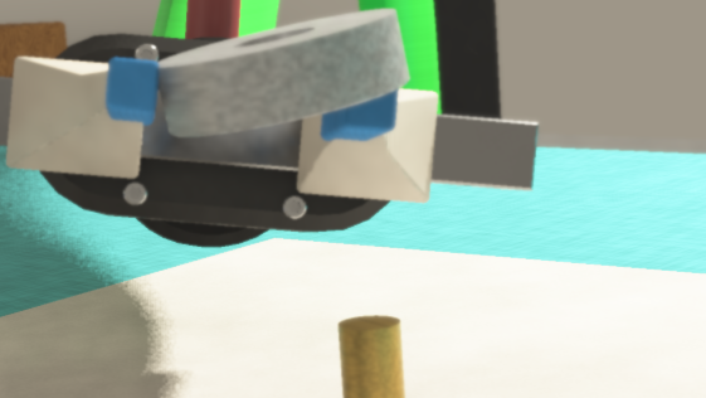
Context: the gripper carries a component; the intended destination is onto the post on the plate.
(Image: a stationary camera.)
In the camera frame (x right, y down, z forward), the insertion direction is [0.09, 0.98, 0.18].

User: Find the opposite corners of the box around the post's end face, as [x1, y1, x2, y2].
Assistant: [337, 315, 400, 330]
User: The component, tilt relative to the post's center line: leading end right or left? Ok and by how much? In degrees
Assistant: Right, 8°
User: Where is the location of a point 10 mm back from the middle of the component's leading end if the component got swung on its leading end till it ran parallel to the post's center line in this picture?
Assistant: [284, 43]
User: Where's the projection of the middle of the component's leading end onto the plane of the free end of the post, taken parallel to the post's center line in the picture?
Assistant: [305, 327]
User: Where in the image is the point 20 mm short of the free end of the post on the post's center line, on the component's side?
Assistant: [361, 202]
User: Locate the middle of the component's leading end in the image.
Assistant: [288, 106]
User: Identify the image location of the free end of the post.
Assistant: [369, 322]
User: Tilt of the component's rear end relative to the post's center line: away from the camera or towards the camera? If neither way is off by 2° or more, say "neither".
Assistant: neither
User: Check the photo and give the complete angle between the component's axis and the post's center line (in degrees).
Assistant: 8°
